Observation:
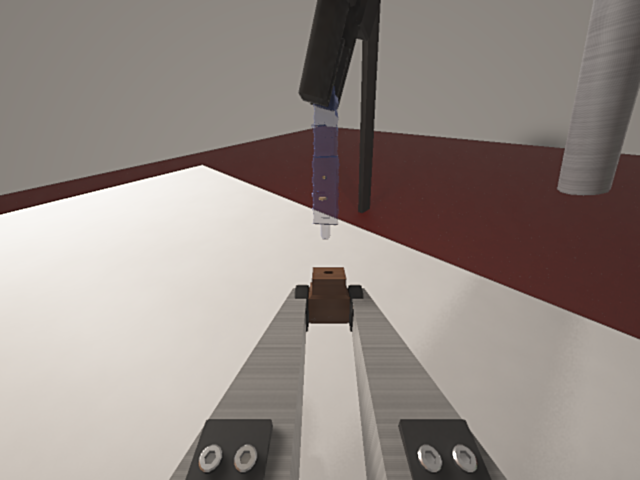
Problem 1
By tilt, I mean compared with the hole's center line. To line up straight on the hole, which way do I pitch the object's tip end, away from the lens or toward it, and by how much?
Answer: Away from the lens, 4.2°
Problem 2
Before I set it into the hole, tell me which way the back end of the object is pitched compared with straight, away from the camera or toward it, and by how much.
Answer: Away from the camera by 4.2°
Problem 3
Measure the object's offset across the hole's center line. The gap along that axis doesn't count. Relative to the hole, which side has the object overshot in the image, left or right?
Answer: Left
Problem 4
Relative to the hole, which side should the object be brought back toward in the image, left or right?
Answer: Right
